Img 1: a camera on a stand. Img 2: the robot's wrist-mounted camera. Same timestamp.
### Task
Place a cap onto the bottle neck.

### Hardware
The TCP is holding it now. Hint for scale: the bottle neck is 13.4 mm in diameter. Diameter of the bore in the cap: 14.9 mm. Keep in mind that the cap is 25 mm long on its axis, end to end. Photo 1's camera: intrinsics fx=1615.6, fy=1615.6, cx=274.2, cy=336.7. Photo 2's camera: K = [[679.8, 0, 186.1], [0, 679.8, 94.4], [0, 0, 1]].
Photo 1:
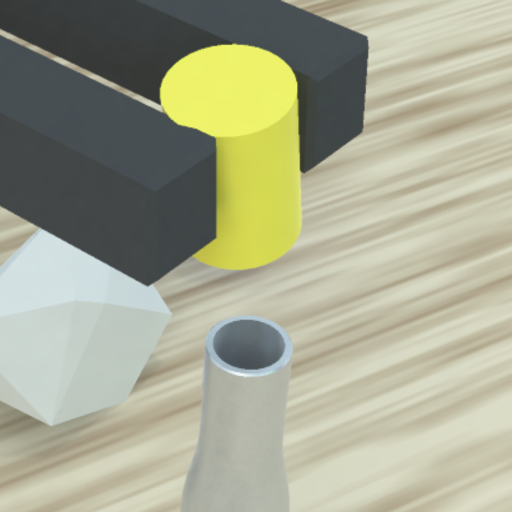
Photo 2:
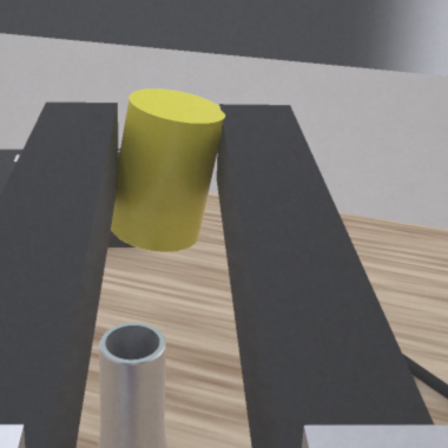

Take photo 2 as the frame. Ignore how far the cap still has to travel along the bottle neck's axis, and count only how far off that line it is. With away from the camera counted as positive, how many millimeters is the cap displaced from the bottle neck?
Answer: -1 mm

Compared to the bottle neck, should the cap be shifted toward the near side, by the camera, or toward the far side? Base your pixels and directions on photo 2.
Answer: Toward the far side, 1 mm.

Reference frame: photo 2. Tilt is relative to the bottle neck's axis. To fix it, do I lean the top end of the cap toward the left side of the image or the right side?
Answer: Left side

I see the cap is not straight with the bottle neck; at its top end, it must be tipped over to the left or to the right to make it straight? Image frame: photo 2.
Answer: It must be tipped to the left.

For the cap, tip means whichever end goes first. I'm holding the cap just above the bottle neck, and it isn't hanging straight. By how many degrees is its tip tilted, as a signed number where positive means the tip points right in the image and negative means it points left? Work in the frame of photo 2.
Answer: -9°

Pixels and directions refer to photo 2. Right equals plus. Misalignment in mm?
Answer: 4 mm

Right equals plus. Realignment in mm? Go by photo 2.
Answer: -4 mm

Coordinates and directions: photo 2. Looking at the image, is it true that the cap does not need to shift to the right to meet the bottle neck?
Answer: Yes
